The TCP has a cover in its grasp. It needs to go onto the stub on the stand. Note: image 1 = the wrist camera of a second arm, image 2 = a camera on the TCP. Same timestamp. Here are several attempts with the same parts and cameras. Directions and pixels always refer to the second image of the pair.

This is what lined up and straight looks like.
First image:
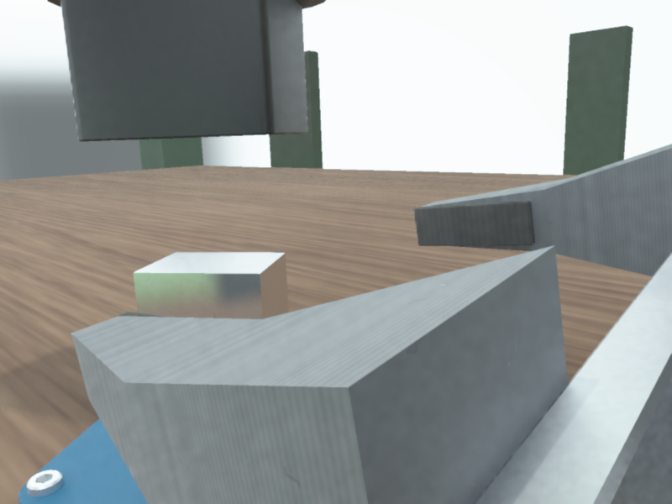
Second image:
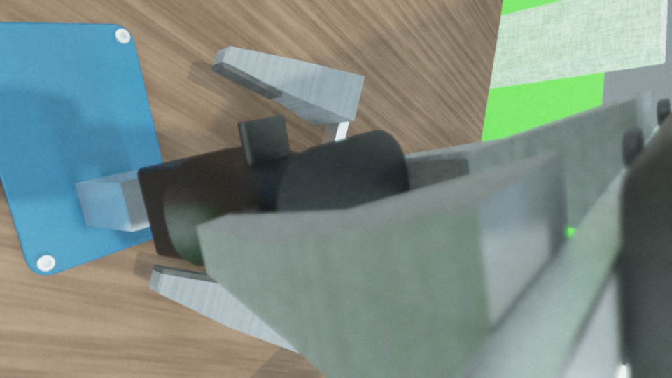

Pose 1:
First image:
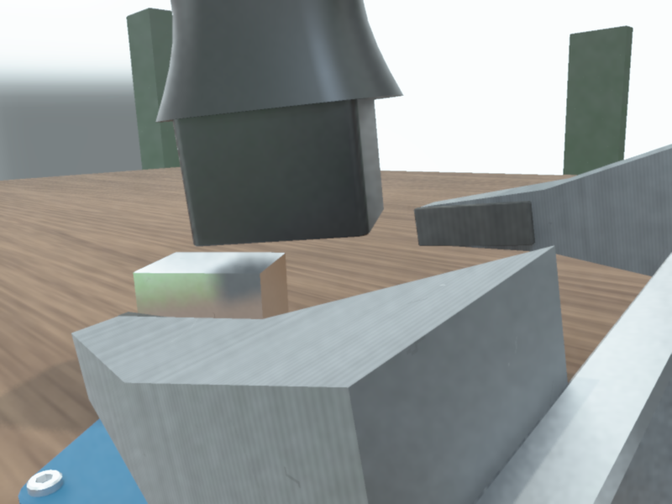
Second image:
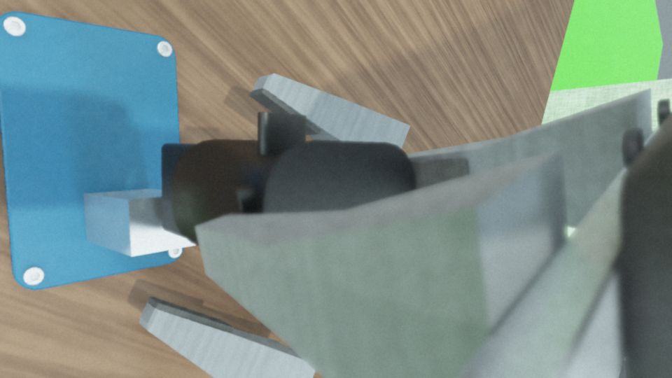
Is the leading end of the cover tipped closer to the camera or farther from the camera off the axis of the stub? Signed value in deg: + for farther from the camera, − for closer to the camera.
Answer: 3

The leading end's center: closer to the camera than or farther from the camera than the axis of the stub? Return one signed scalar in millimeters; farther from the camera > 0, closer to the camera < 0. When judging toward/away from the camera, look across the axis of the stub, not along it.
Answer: 11.2

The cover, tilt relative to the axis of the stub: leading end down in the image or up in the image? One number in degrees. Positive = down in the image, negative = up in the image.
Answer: -3

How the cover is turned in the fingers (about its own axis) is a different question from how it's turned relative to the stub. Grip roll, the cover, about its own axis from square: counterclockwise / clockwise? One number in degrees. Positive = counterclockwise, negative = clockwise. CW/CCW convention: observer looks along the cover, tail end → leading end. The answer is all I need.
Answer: -11

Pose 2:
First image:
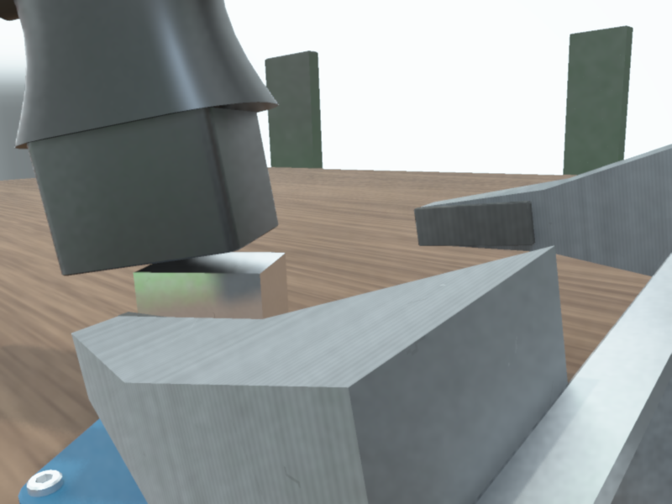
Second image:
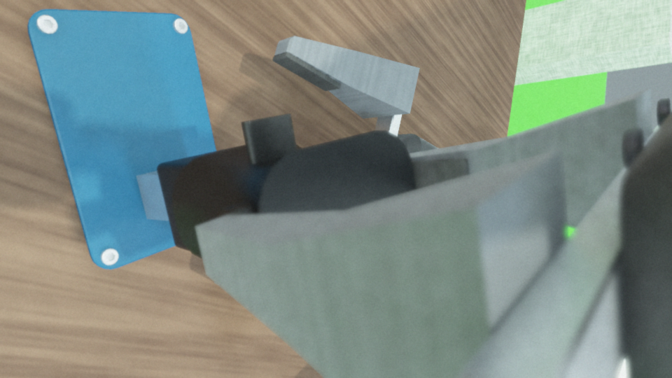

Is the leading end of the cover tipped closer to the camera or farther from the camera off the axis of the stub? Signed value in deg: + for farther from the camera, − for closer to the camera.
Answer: 8

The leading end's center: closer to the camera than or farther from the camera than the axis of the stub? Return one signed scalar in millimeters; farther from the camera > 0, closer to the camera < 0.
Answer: -7.1

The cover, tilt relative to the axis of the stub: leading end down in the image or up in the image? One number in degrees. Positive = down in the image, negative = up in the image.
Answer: -2

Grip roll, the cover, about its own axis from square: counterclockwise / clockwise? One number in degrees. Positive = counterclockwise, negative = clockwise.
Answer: 0
